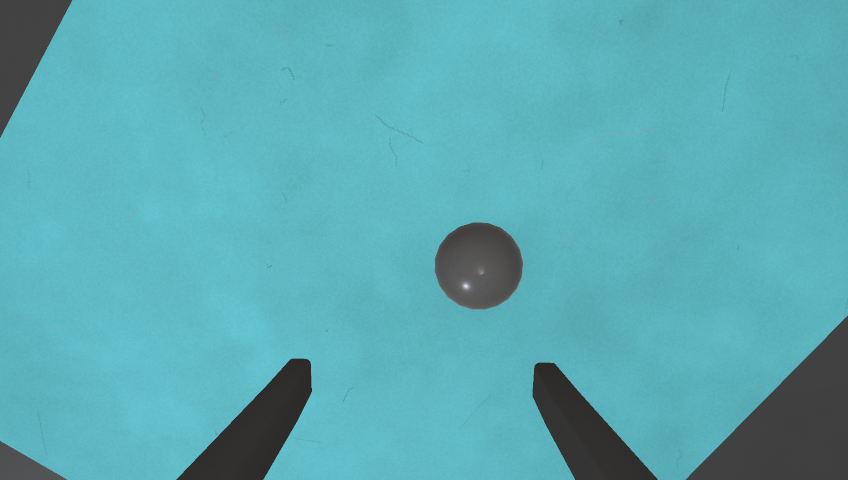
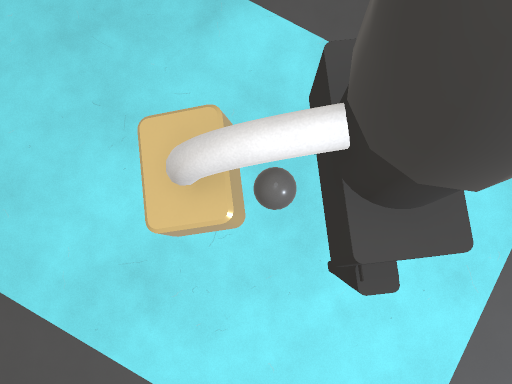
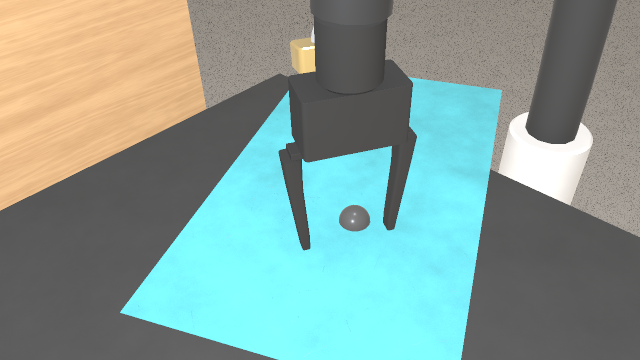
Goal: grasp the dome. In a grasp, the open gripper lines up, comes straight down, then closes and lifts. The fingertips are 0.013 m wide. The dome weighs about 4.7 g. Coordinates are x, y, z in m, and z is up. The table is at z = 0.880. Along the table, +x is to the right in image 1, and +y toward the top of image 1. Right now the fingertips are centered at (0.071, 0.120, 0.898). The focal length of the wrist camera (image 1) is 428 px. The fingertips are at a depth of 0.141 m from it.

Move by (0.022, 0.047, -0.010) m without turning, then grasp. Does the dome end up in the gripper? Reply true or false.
false
